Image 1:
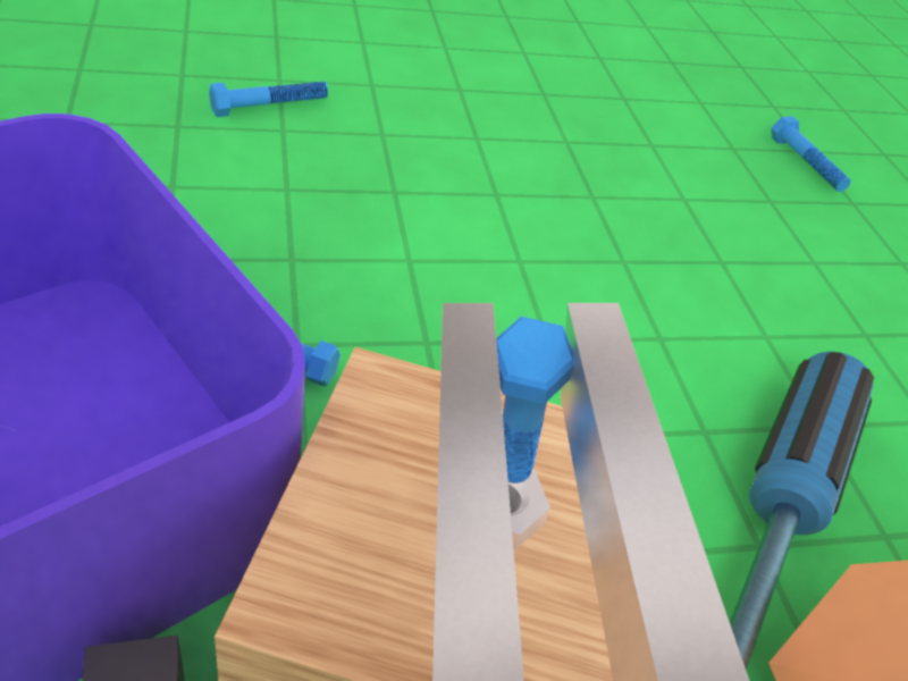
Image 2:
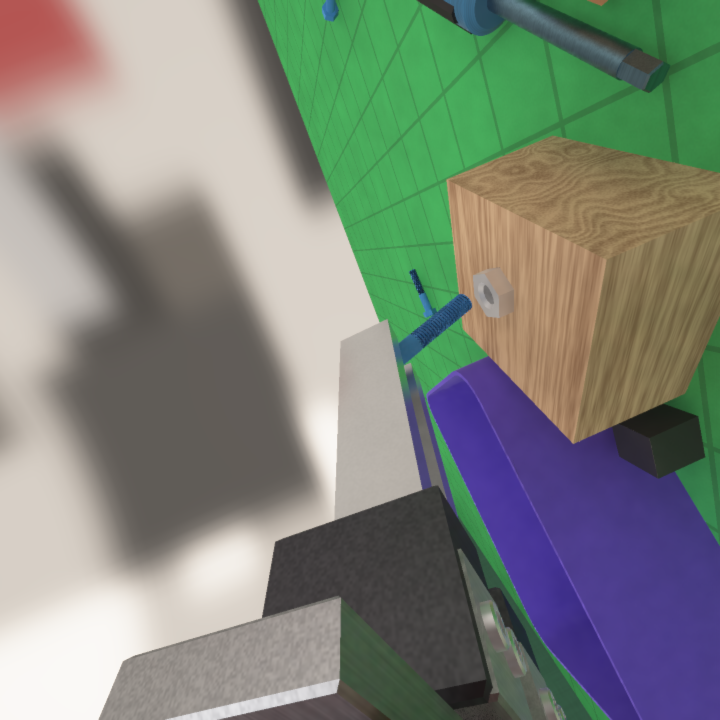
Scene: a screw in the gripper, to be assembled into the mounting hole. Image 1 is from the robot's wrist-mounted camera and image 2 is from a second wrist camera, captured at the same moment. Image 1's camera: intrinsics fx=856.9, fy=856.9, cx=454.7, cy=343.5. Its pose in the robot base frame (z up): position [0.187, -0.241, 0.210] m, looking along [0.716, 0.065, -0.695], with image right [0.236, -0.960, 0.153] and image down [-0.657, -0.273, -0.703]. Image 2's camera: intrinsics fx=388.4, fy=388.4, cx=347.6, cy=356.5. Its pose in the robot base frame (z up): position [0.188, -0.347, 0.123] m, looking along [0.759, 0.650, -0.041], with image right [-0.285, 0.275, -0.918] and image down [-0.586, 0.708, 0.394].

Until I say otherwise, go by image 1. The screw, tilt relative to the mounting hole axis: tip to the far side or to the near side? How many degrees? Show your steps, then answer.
If it were straight, the screw would be seen about 39° from end-on
It's seen about 21° from end-on
Its back end leans 39 - 21 = 18° to the near side, so its tip points to the far side
So: far side, 18°
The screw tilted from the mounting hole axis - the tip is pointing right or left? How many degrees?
right, 3°
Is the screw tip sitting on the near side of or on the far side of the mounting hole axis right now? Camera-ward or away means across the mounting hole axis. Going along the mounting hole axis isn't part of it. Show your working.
Image 1: tip at [514, 467], mounting hole at [504, 494]
Image 2: tip at [465, 301], mounting hole at [485, 296]
Let g be the gap along the axis, d the offset away from image 1's camera, and s the offset to the right in image 1
s ≈ 0.3 mm
In image 1 it looks 6.3 mm out along the axis: 0.61 g + 0.8 d = 6.3
In image 2 it looks 7.9 mm out along the axis: 0.92 g + 0.29 d - 0.28 s = 7.9
Solving: g = 8.2 mm, d = 1.7 mm
So: far side
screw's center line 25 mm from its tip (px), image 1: [522, 419]
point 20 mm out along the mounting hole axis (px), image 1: [523, 437]
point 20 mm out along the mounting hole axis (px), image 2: [440, 315]
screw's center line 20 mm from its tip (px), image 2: [429, 330]
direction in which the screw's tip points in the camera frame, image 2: [0.76, -0.61, 0.22]
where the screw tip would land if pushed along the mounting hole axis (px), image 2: [483, 293]
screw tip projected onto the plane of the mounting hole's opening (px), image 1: [507, 489]
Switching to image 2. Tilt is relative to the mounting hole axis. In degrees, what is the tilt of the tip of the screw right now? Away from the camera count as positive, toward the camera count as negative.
+11°
